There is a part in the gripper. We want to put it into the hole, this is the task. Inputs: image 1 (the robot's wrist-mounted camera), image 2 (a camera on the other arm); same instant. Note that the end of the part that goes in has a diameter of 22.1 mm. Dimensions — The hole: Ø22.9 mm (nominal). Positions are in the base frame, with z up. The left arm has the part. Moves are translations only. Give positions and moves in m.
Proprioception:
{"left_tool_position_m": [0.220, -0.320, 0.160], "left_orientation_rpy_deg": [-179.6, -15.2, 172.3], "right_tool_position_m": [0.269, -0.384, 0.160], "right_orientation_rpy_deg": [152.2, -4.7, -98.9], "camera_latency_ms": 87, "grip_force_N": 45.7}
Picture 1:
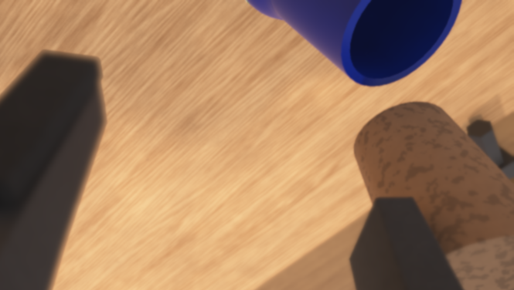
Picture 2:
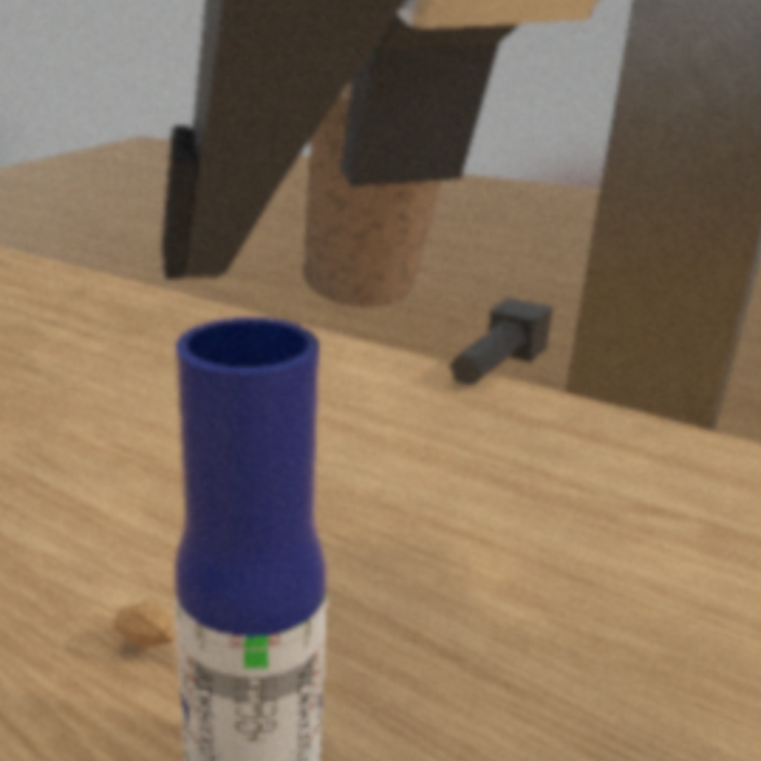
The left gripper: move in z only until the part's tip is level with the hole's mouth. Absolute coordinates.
[0.220, -0.320, 0.149]
